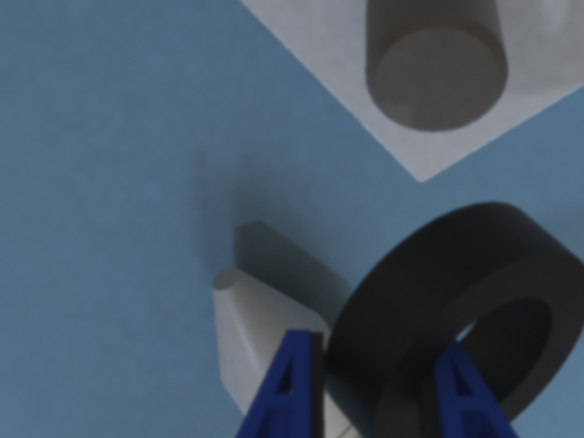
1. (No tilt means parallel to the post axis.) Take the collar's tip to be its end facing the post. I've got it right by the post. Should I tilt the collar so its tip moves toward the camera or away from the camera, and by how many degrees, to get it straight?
Tip away from the camera, 8°

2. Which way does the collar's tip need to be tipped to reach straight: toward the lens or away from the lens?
Away from the lens, by 8°.

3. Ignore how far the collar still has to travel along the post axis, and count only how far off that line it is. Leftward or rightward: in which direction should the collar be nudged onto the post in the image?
Rightward

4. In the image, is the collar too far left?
Yes

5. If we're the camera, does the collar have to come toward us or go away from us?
toward us

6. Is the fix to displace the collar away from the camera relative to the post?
No

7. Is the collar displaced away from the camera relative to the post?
Yes

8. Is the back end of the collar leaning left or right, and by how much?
Right, 35°

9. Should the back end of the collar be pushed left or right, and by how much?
Left, 35°

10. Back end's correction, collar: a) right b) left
b
